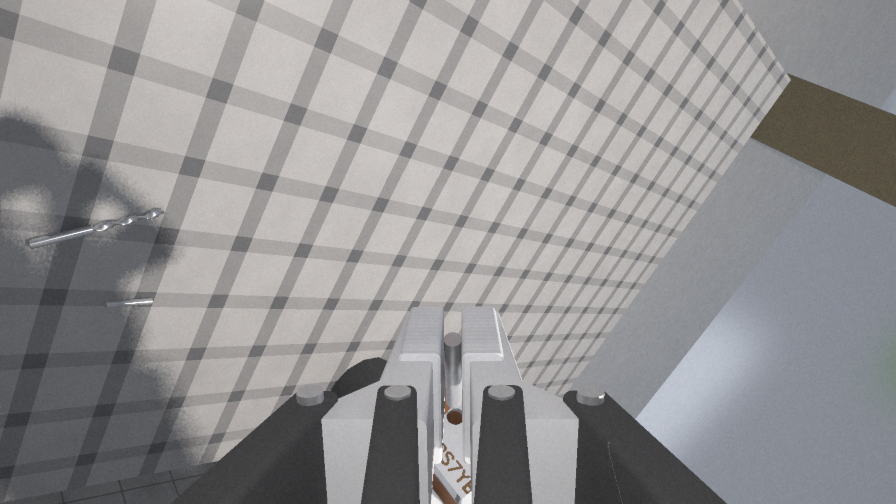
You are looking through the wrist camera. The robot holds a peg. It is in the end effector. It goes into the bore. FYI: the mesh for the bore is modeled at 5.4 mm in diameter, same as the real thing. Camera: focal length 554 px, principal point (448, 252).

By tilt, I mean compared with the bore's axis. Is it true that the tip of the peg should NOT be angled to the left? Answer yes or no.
no
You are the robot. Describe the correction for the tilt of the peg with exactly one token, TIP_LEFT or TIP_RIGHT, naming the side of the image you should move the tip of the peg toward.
TIP_LEFT
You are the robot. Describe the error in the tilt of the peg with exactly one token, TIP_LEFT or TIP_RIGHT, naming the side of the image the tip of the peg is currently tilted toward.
TIP_RIGHT
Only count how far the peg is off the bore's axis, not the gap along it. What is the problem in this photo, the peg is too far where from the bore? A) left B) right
A
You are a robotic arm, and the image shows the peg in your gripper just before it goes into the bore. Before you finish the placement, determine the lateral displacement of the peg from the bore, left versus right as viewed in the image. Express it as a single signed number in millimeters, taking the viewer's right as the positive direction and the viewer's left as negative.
-1 mm
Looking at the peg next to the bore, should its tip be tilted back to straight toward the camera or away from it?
Its tip should be tilted back away from the camera.
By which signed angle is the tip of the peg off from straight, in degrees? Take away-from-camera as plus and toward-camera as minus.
-5°
